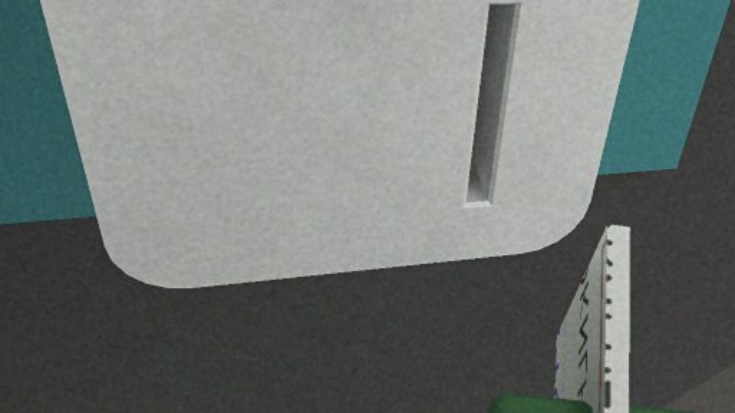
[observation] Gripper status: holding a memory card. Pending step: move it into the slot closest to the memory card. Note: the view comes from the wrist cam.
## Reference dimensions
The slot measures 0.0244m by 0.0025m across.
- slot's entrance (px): (489, 114)
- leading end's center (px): (589, 285)
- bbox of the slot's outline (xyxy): [466, 6, 516, 205]
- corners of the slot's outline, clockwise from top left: (490, 7), (516, 6), (488, 203), (466, 205)
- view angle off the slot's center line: 42 deg
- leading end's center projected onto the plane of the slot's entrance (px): (545, 177)

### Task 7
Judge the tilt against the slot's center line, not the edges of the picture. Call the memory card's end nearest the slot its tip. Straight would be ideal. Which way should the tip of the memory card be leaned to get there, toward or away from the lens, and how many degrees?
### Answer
Away from the lens, 8°

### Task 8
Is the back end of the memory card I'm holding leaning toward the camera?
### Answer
No.

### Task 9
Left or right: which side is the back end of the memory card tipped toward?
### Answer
Left

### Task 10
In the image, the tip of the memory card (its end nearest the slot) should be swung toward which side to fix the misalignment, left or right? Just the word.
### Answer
left

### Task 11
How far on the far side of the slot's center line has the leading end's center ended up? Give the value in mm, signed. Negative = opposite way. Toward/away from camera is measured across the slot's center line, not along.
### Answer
11
